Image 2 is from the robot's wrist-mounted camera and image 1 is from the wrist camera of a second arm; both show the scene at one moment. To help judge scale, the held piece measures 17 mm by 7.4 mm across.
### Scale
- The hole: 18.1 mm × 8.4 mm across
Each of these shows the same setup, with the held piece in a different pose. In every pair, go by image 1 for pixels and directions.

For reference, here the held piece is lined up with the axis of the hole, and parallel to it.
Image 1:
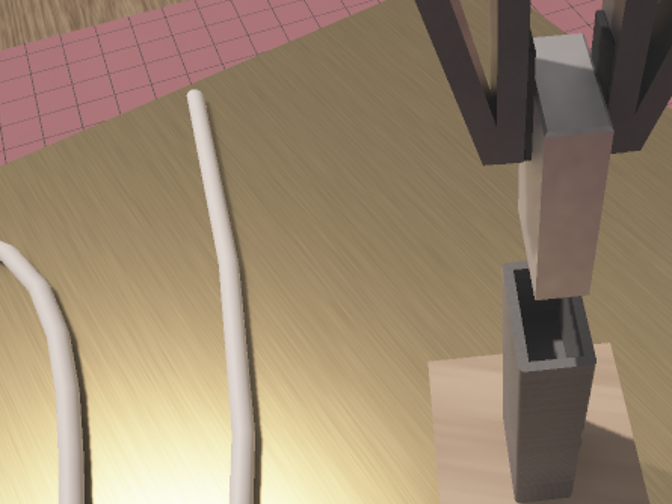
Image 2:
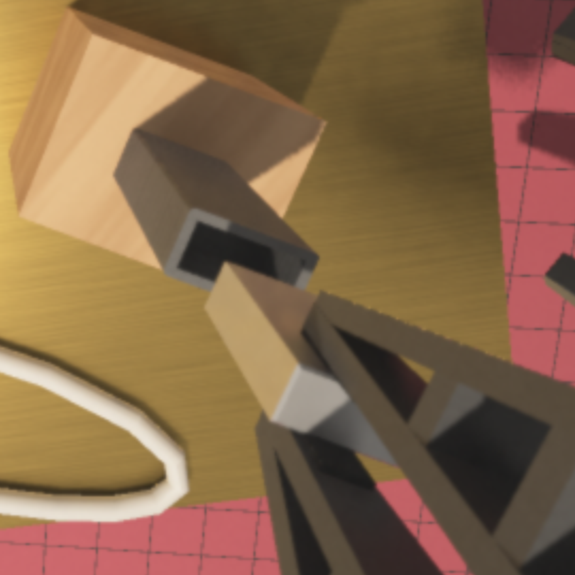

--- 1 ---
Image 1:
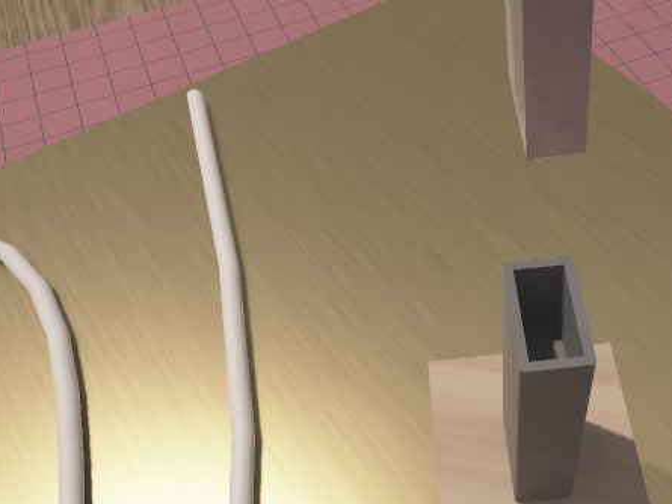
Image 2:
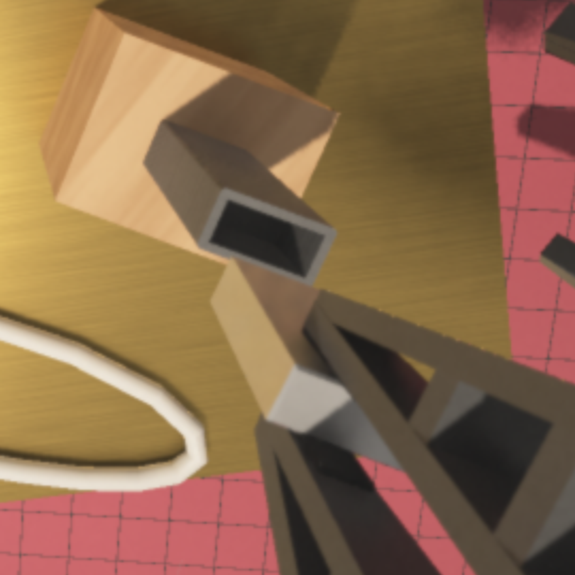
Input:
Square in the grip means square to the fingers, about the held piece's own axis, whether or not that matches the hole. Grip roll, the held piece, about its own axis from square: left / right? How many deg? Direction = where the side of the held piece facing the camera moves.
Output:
0 degrees
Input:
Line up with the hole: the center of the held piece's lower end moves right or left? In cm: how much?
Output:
Right, 0.21 cm
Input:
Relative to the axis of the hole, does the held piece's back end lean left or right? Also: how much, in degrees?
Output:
Left, 3 degrees
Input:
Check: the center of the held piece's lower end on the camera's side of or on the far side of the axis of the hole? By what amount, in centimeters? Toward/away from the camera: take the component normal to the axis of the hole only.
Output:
Far side, 0.88 cm
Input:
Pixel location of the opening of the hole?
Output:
[547, 311]

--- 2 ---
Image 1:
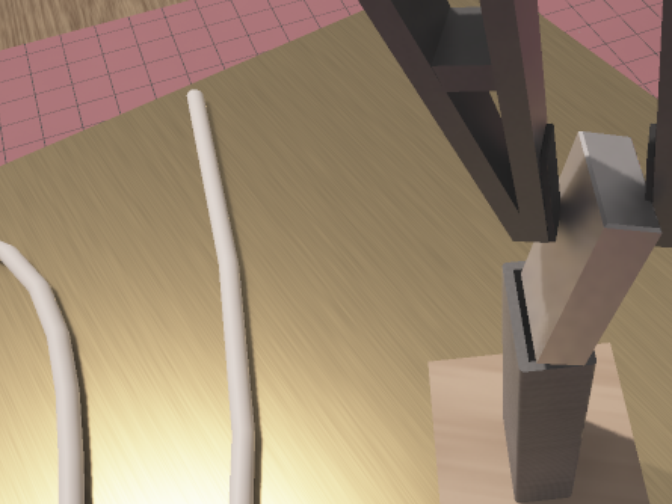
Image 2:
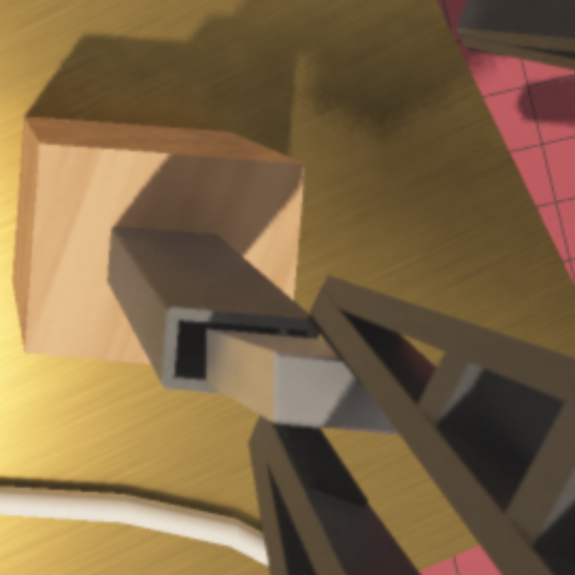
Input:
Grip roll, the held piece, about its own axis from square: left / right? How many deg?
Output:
Right, 18 degrees
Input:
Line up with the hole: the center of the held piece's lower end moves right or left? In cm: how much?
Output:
Left, 0.06 cm
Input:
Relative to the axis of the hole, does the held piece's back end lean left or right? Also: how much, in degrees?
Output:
Right, 14 degrees
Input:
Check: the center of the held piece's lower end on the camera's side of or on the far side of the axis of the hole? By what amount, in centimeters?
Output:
Camera's side, 0.31 cm
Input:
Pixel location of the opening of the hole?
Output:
[547, 311]

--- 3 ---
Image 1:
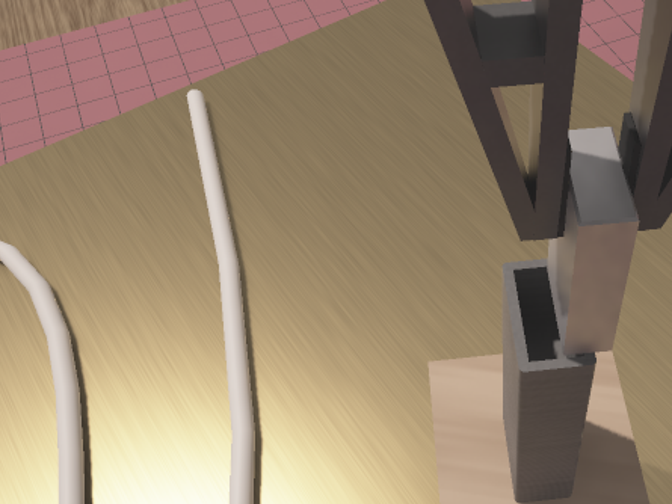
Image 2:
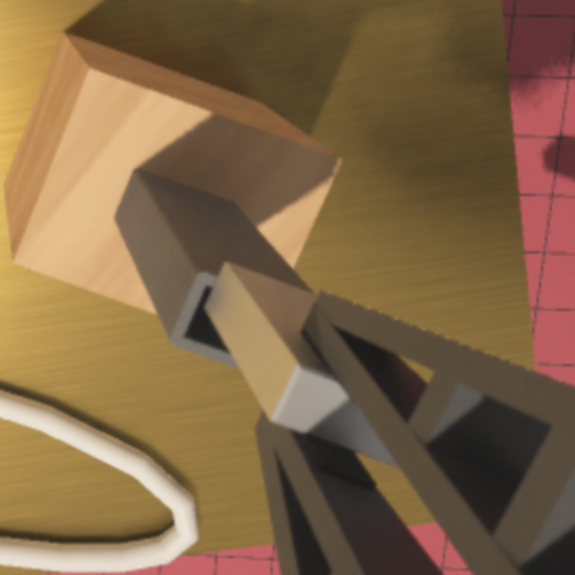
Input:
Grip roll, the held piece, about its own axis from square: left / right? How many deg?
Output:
0 degrees
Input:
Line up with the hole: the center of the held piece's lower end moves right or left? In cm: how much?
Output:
Left, 0.47 cm
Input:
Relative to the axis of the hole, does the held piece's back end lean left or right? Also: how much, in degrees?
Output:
0 degrees
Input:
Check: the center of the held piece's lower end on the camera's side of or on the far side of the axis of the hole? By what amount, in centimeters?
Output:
Far side, 0.08 cm
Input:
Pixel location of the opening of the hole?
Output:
[547, 311]
